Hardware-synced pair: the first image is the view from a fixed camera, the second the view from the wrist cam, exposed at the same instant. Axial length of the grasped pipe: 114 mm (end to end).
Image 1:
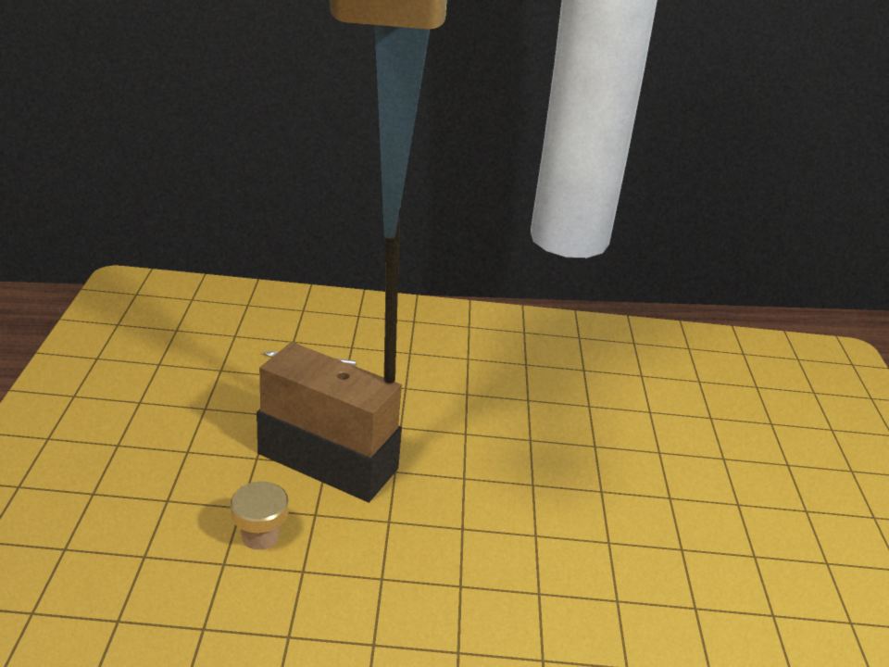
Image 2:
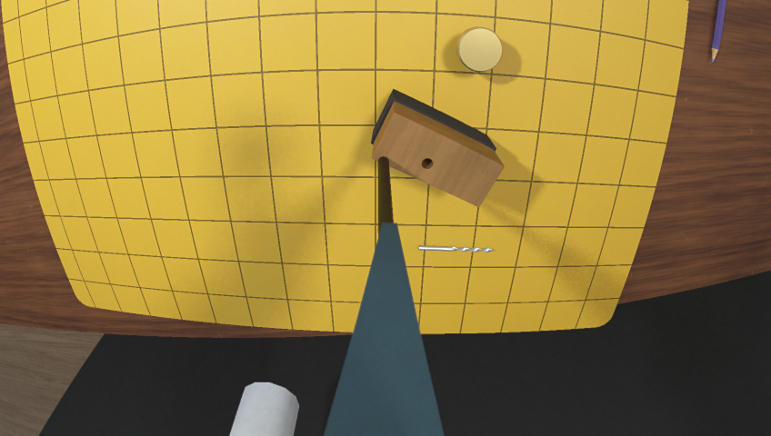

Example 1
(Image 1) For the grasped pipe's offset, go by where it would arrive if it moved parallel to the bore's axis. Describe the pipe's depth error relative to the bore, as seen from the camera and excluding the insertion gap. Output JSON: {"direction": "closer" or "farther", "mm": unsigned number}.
{"direction": "closer", "mm": 4}
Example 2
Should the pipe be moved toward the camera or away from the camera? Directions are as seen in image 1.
away from the camera
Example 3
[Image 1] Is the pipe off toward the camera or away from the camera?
toward the camera
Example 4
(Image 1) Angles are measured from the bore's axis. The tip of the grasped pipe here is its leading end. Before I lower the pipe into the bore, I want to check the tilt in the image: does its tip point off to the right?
Yes
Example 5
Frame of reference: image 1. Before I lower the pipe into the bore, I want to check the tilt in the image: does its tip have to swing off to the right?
No
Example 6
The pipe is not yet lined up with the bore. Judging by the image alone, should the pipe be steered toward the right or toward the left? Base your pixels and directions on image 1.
Toward the left
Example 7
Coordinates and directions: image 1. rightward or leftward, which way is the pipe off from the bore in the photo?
rightward
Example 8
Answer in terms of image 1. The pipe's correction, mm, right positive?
-27 mm
